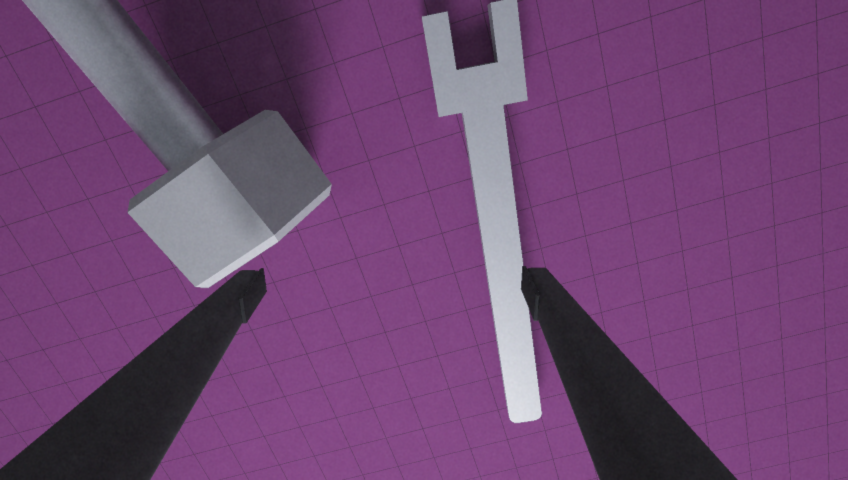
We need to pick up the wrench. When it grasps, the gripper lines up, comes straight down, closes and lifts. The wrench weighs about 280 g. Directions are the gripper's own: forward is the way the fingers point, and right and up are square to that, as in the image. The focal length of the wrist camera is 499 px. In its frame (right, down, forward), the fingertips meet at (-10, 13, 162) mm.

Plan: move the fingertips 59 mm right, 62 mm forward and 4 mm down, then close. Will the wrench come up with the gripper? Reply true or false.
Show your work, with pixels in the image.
Open fingertips: (440, 225) and (627, 224)
Their height above the table: 7 mm
Way in: clear.
The fingers overlap it by 3 mm from their tips.
Width at the pads: 16 mm
Once gripped, the pads press on it about 5° from head-on.
Weight: about 280 g
Center of mass: (497, 223), 0 mm horizontally from the middle of where it's gripped
The pads can hold that.
Answer: true
